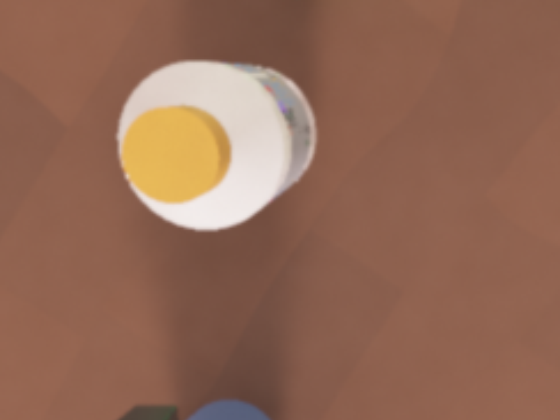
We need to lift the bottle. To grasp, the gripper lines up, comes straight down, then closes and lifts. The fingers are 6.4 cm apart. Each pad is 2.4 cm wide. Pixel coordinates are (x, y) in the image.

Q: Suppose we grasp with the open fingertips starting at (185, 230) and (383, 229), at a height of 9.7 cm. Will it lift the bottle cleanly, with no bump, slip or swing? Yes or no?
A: No
